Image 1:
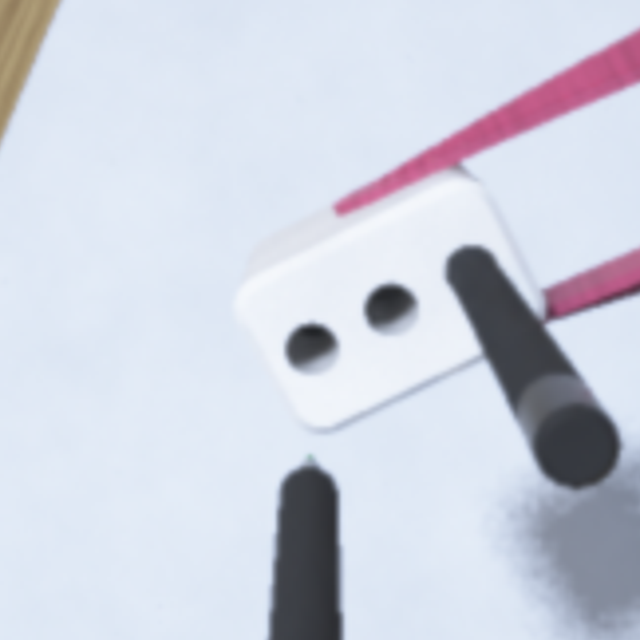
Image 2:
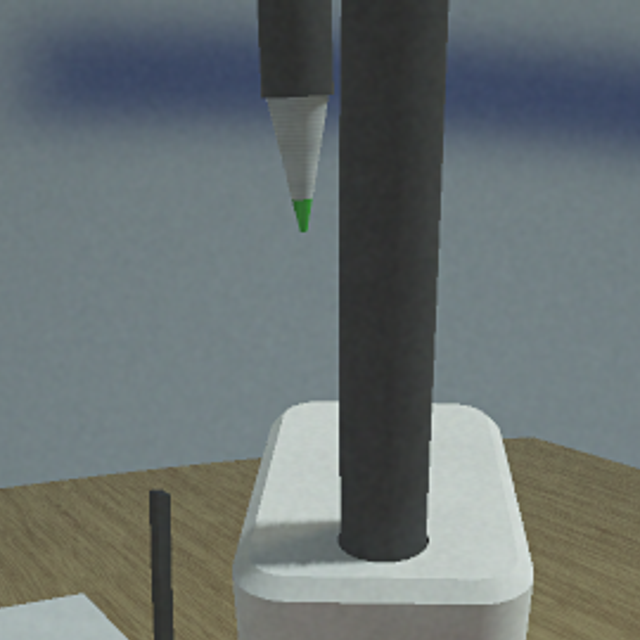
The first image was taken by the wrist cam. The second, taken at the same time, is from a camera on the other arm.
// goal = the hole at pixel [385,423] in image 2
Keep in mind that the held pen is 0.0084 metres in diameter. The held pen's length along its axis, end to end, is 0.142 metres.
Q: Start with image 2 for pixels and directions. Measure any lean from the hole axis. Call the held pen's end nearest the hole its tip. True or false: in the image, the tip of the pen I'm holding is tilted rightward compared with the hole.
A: True
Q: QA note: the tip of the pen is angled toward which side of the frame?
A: Right
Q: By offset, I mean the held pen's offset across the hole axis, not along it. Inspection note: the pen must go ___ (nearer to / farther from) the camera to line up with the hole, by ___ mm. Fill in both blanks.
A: Nearer to, 6 mm
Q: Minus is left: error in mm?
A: -10 mm
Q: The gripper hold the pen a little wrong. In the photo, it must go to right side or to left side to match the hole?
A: Right side
